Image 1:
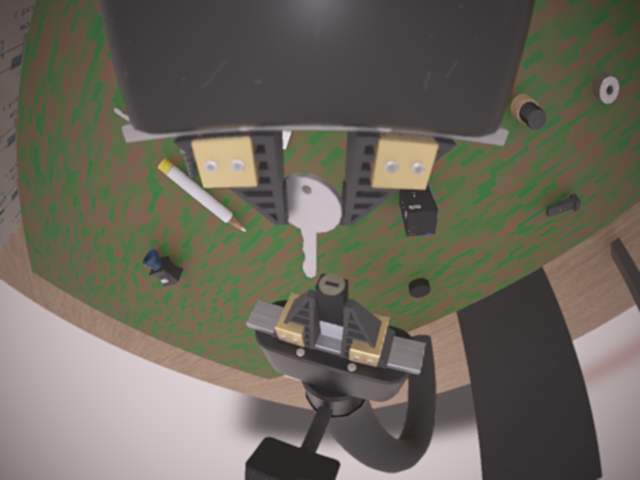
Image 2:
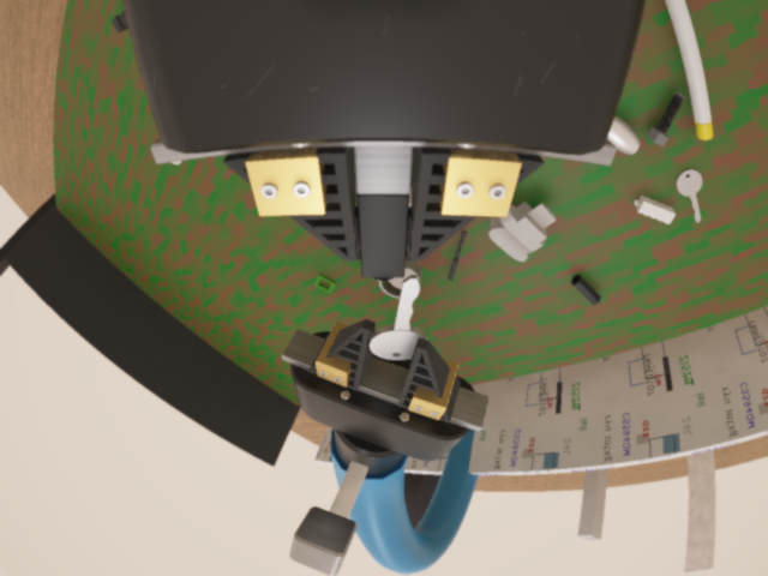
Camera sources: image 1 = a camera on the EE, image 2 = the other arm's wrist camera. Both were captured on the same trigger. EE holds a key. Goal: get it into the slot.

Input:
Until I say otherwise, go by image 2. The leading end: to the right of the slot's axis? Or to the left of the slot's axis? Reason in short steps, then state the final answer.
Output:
Leading end at (413, 276), slot at (383, 267)
Gap along the axis ≈ 4.1 mm
Pushed straight in, it lands at (414, 269)
Its miss has a component of 31.4 px to the right
Scale that way ≈ 2.86 px/mm
Offset = 31.4 / 2.86 = 11.0 mm
So: Right
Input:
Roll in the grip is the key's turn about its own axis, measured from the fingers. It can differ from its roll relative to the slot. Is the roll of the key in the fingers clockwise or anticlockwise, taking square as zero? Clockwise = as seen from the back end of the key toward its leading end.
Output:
Clockwise
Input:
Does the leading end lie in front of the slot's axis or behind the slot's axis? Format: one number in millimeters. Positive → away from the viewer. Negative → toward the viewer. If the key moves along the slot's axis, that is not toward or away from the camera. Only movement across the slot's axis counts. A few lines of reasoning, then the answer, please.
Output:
Image 2: leading end at (413, 276), slot at (383, 267)
Image 1: leading end at (309, 275), slot at (331, 284)
Let g be the gap along the axis, d the offset away from image 2's camera, and s the offset to the right in image 2
s ≈ 11.0 mm
In image 2 it looks 3.4 mm out along the axis: 0.69 g - 0.72 d + 0.05 s = 3.4
In image 1 it looks 4.9 mm out along the axis: 0.57 g + 0.78 d + 0.24 s = 4.9
Solving: g = 4.1 mm, d = -0.1 mm
So: -0.1
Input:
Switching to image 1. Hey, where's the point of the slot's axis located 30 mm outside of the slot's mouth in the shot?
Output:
(329, 242)
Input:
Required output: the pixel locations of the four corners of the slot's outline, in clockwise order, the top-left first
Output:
(325, 280), (339, 283), (338, 287), (324, 284)
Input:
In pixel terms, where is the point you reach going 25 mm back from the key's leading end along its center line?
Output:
(309, 241)
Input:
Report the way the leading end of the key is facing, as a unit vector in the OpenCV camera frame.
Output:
[-0.01, 0.67, 0.74]
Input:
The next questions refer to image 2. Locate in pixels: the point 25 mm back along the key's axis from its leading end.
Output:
(404, 317)
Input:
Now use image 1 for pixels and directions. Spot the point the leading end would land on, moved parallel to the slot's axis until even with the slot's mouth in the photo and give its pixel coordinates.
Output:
(310, 280)
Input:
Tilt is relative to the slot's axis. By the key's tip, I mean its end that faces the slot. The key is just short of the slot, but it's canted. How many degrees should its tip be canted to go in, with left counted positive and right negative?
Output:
-4°
